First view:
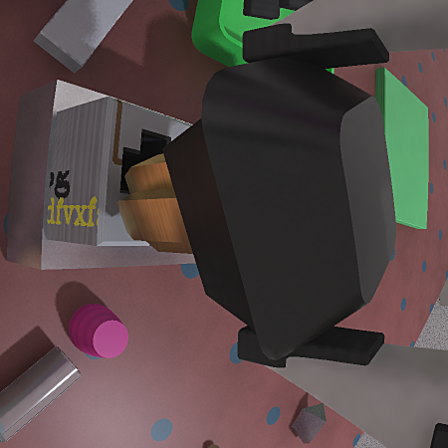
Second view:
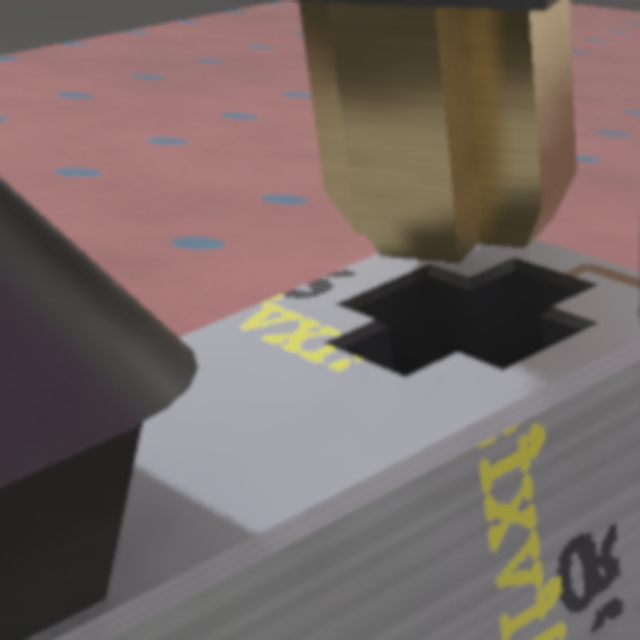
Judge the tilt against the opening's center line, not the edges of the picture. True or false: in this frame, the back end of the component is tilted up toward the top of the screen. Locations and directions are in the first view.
True
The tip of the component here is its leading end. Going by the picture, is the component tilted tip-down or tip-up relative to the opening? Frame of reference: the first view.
tip-down
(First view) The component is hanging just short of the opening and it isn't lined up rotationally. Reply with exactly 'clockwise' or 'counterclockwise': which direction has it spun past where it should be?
counterclockwise
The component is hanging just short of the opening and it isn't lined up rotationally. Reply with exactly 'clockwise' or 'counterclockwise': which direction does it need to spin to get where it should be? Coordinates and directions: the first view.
clockwise
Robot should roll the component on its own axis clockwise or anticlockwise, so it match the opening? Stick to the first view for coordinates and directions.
clockwise
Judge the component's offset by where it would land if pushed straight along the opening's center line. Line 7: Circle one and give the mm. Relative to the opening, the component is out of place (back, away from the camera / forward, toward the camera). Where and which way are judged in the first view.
Forward, toward the camera, 9 mm
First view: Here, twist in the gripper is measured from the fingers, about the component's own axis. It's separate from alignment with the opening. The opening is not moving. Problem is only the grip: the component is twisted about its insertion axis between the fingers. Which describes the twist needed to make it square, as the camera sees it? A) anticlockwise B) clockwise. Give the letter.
B
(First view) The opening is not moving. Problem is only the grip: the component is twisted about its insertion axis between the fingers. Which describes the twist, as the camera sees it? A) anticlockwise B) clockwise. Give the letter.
A
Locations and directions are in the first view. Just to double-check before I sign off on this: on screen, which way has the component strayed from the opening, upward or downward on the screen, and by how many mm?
Downward, 8 mm
